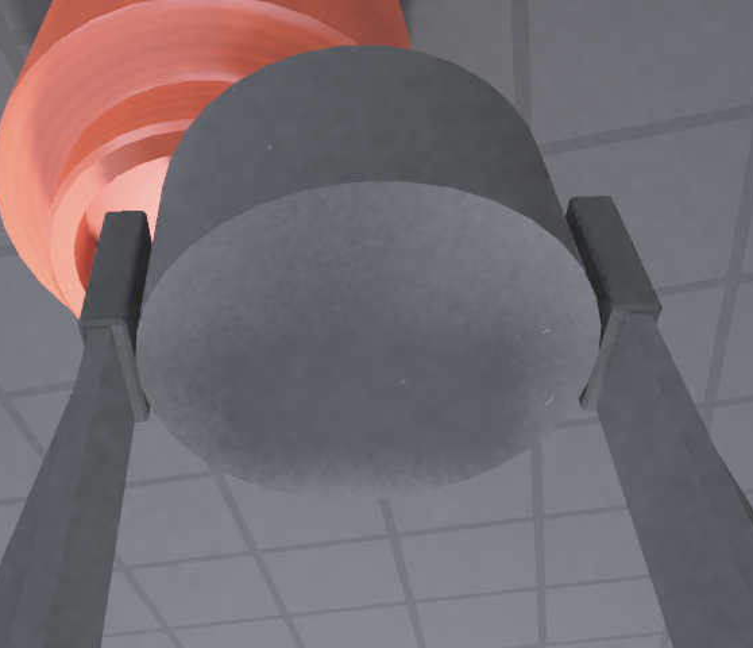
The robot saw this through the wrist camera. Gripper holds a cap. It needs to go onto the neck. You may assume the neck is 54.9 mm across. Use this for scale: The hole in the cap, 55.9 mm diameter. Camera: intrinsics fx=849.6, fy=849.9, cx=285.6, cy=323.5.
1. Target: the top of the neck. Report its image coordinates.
[212, 269]
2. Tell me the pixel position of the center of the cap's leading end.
[351, 222]
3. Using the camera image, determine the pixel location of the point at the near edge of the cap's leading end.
[366, 43]
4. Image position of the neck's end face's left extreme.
[52, 268]
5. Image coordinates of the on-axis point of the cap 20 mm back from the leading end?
[360, 313]
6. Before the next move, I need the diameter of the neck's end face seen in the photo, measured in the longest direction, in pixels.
322
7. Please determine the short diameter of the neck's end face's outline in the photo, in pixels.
244
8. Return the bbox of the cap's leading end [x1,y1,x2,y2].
[161, 45, 545, 352]
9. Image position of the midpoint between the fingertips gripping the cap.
[355, 256]
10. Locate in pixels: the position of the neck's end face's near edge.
[203, 129]
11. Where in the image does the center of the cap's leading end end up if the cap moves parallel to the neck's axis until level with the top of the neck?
[350, 213]
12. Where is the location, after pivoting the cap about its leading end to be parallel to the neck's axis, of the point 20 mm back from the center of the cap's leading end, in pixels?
[360, 313]
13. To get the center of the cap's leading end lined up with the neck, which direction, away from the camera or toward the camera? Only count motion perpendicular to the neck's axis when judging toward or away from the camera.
Away
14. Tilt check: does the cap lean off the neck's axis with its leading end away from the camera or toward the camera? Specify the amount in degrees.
0.0°
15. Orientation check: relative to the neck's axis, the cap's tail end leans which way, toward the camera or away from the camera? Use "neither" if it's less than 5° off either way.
neither
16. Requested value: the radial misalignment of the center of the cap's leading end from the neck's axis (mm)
24.9
